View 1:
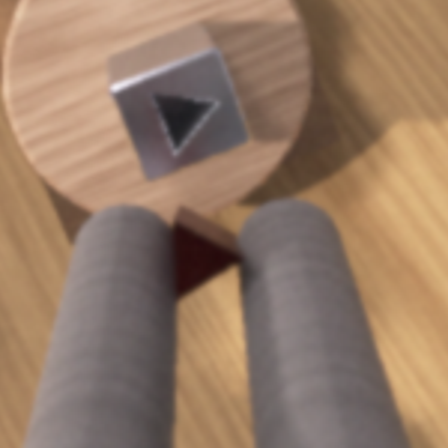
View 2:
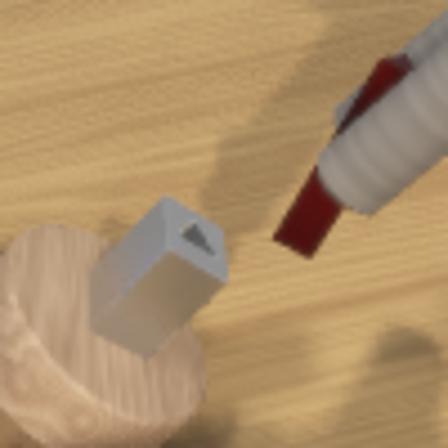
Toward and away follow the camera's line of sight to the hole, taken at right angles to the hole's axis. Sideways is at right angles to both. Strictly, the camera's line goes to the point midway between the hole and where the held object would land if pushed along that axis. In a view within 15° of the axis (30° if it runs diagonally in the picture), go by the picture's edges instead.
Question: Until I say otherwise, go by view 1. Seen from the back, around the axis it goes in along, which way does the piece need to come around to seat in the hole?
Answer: Counterclockwise

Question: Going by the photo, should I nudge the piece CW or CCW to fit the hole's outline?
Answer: Nudge it 19.3° CCW.

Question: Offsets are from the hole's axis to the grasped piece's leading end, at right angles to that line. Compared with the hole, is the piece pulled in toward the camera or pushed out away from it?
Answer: Pushed out

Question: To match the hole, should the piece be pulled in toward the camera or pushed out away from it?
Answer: Pulled in

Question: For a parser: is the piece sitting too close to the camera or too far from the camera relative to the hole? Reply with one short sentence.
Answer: It is too far from the camera.

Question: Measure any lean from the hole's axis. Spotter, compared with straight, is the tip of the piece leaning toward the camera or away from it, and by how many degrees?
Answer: Away from the camera, 15.6°
